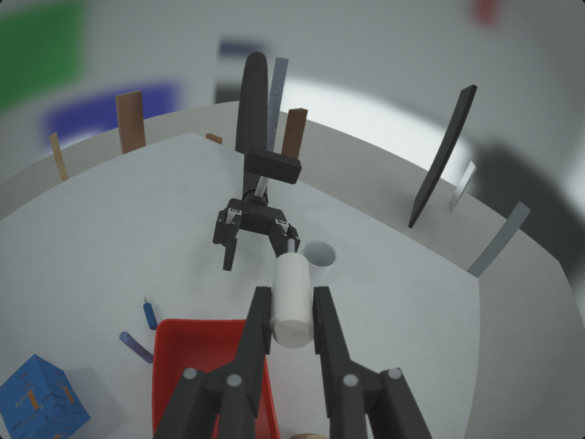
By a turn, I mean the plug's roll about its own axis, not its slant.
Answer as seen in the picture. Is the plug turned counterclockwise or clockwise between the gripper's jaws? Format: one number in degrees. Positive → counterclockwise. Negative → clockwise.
5

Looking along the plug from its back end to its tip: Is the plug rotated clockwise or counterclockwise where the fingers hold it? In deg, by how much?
5° counterclockwise

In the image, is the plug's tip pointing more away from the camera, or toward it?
away

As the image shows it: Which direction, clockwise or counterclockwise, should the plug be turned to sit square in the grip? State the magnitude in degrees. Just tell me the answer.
5° clockwise

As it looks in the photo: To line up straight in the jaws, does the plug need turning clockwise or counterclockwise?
clockwise
